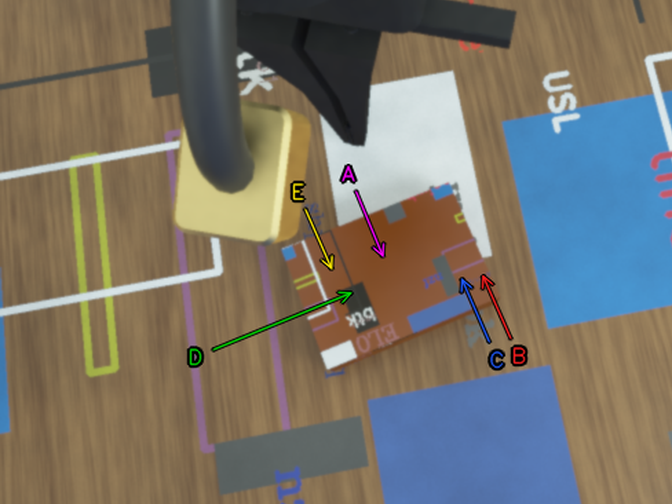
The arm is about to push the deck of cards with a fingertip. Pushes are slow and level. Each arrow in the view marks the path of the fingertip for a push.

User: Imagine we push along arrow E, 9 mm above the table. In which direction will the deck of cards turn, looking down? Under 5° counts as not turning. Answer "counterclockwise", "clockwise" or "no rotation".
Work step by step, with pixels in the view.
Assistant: The push goes from [305, 209] to [331, 268].
In the view, it goes mostly down.
The center of mass is at [391, 276].
The push's line passes left of the center of mass.
Pushing down, left of the center of mass, turns it counterclockwise.
Answer: counterclockwise
